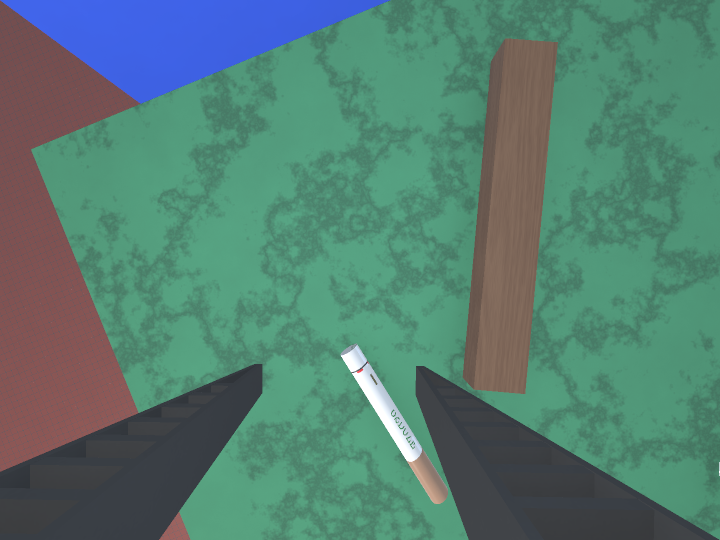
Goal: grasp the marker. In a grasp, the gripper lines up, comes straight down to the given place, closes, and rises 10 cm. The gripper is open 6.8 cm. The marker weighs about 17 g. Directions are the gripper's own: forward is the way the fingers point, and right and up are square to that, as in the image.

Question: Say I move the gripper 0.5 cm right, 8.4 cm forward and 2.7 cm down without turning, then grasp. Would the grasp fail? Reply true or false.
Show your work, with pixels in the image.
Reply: Open fingertips: [310, 366] and [398, 367]
Their height above the table: 2.0 cm
Way in: clear.
Between the pads: nothing. They close 0.4 cm short of it.
Answer: true
